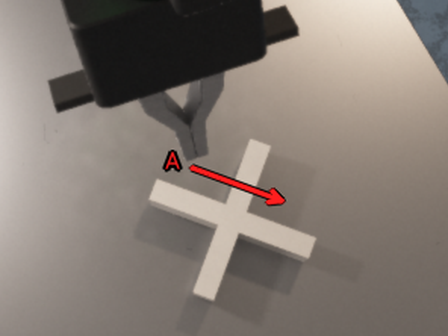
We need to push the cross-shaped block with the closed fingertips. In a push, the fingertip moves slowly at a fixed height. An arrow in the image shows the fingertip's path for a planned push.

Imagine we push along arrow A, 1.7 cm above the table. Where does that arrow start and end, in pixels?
From (192, 167) to (281, 200)

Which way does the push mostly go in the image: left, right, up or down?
right

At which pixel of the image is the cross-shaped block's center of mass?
(231, 221)

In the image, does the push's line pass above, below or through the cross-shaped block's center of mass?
Above it

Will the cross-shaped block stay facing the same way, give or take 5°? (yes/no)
no
